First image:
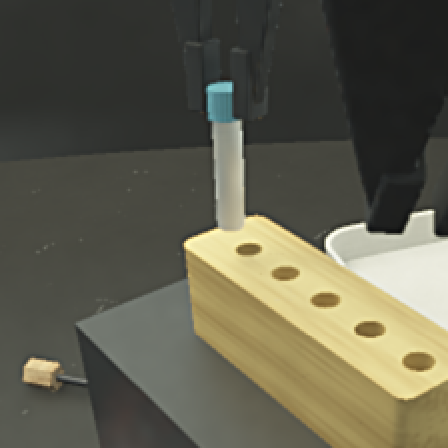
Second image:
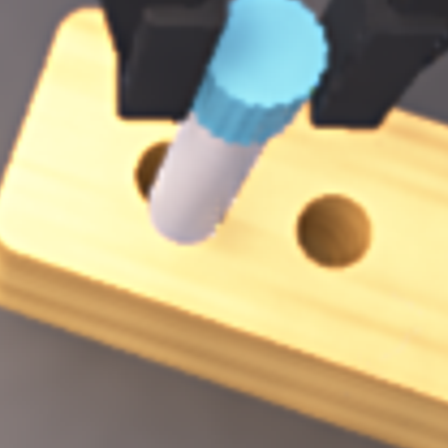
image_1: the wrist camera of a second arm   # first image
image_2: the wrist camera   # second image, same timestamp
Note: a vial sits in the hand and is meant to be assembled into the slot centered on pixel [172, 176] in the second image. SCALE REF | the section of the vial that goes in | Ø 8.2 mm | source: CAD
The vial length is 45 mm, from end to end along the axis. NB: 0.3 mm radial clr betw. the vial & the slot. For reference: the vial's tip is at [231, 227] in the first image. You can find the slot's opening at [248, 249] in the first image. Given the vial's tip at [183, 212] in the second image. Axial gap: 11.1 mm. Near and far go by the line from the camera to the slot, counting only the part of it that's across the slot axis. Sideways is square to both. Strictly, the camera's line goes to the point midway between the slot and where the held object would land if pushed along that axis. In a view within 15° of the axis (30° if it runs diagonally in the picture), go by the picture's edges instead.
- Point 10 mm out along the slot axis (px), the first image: [246, 221]
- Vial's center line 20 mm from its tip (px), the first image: [228, 166]
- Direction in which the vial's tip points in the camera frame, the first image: [0.04, 0.84, 0.55]
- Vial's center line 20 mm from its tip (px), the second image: [215, 149]
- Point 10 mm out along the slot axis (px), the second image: [185, 151]
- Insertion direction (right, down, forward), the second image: [0.03, 0.16, 0.99]
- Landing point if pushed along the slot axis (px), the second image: [169, 235]
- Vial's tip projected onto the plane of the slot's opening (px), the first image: [234, 258]
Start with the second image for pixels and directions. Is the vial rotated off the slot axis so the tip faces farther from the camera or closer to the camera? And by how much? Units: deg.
3° closer
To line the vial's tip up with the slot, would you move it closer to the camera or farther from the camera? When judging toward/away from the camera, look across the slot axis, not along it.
Farther
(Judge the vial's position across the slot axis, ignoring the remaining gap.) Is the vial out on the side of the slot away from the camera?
No
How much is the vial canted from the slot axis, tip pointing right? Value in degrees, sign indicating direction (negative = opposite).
2
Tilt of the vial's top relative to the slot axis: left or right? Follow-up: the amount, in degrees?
2° left
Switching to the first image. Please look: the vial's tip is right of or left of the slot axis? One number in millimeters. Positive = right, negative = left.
-4.8
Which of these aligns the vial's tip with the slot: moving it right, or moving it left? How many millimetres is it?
4.8 mm right
